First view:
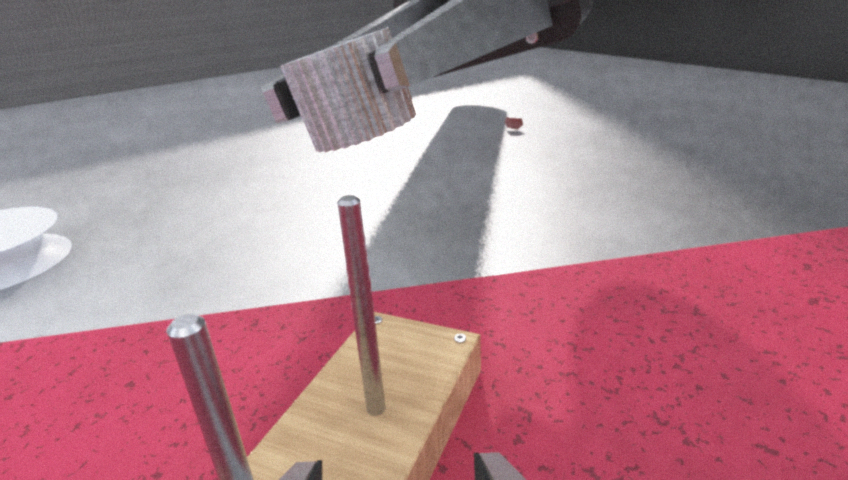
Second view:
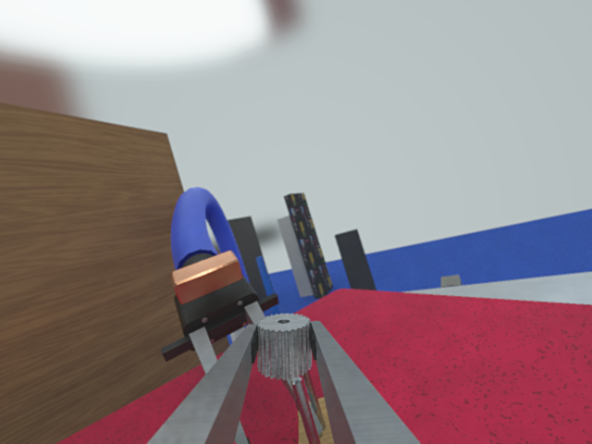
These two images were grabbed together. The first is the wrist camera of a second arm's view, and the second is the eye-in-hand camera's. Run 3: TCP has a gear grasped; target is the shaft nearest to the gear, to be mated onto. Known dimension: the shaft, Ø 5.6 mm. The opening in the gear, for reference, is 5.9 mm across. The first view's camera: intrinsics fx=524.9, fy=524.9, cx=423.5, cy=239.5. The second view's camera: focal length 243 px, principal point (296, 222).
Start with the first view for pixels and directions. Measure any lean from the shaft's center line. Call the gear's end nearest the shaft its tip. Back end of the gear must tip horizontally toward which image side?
Right
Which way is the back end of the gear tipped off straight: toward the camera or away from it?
The back end is tipped away from the camera.
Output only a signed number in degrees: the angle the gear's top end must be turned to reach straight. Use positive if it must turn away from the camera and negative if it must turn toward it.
-6
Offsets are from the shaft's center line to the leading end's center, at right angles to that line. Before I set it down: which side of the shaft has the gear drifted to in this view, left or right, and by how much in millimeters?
Right, 5.9 millimeters
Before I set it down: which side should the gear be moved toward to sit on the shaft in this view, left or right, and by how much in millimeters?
Left, 5.9 millimeters
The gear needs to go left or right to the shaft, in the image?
Left
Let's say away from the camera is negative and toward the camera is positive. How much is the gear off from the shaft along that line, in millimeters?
-7.1 mm
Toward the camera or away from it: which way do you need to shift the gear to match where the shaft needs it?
Toward
